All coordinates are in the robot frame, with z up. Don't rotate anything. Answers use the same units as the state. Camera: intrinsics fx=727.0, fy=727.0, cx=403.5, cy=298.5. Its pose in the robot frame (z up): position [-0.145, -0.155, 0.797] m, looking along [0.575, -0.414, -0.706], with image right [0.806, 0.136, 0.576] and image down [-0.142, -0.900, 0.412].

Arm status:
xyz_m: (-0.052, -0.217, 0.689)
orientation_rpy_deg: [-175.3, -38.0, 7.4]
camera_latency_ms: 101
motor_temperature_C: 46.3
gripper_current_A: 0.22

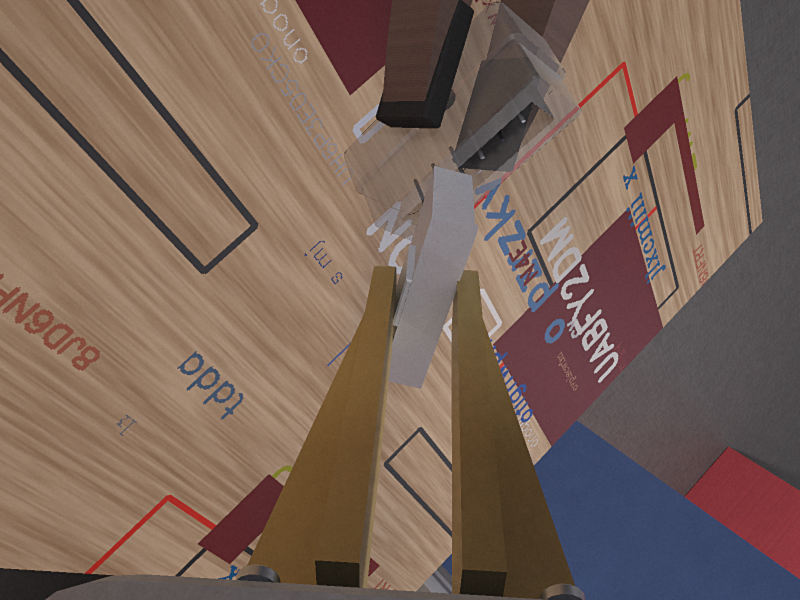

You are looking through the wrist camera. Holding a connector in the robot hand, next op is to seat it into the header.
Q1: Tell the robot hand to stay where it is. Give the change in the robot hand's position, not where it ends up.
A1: (0.000, 0.000, 0.000)
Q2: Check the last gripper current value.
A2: 0.22 A
